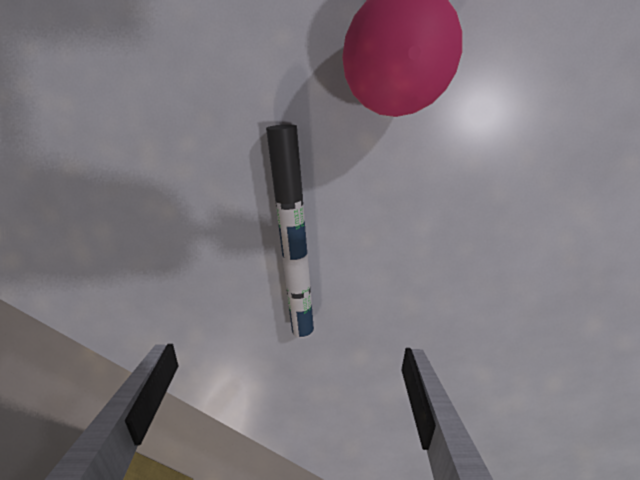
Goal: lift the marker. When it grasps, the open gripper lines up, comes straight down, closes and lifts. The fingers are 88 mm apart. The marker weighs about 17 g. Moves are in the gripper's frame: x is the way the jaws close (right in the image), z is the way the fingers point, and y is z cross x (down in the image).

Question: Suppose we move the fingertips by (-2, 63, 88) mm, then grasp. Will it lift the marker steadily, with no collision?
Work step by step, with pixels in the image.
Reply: Open fingertips: (238, 321) and (360, 323)
Their height above the table: 6 mm
Way in: clear.
The fingers overlap it by 10 mm from their tips.
Width at the pads: 15 mm
Once gripped, the pads press on it head-on.
Weight: about 17 g
Center of mass: (293, 244), 67 mm horizontally from the middle of where it's gripped
The pads can hold that.
Answer: Yes.

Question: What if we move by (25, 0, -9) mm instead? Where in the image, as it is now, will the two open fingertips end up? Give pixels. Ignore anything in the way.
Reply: (235, 374) and (476, 379)

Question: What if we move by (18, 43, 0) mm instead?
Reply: (234, 424) and (429, 427)

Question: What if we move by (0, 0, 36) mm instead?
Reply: (206, 295) and (386, 299)

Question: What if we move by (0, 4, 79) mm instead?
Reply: (229, 258) and (373, 261)

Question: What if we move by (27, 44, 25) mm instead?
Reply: (263, 378) and (432, 381)

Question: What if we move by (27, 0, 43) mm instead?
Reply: (263, 288) and (436, 292)

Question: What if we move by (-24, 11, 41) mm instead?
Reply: (164, 308) and (335, 311)

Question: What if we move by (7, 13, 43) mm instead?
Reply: (227, 309) and (394, 312)
